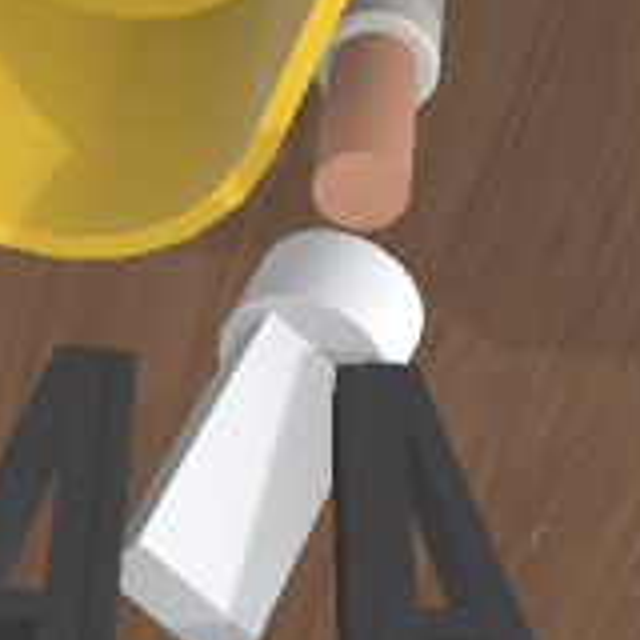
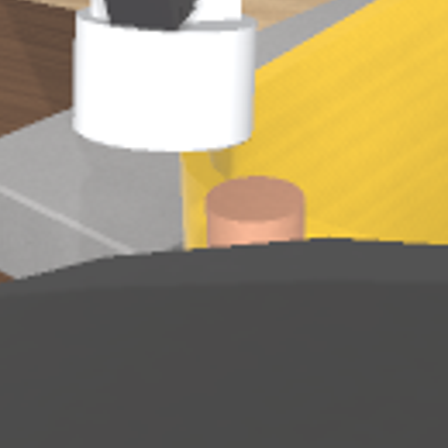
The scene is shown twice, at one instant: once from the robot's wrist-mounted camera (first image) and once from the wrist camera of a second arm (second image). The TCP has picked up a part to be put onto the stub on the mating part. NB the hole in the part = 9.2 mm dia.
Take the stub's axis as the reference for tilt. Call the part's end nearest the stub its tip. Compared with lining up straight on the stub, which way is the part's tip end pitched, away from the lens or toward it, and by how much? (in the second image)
Toward the lens, 13.4°
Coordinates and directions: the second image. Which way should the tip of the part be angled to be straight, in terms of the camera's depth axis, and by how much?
Away from the camera, 13.4°
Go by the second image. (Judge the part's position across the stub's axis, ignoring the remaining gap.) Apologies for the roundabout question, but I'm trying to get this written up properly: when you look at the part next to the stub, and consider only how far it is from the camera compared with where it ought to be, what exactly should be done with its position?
Move it closer to the camera
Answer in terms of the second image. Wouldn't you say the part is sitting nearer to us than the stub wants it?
No
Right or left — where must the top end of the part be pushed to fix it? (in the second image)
It must be pushed to the left.
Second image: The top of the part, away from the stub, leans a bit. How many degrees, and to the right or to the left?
4.8° to the right
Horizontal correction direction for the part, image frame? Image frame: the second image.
right
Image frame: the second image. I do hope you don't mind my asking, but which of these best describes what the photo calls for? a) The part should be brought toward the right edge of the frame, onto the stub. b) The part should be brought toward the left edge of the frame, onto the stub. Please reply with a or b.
a
